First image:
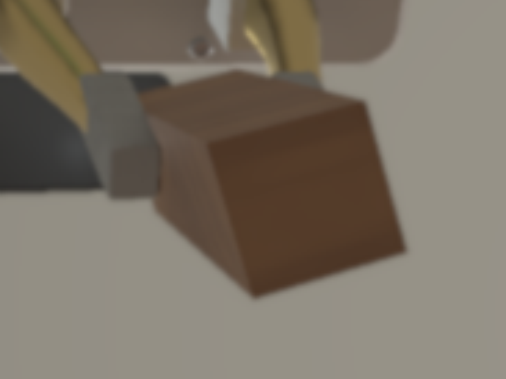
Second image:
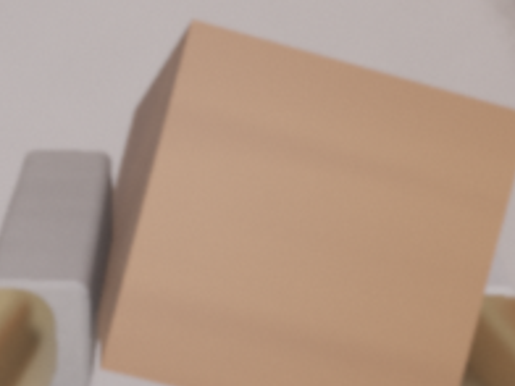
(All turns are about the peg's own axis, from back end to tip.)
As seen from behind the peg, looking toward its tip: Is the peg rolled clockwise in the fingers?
Yes

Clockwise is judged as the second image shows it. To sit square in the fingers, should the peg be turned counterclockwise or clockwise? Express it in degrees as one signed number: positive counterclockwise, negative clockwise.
14
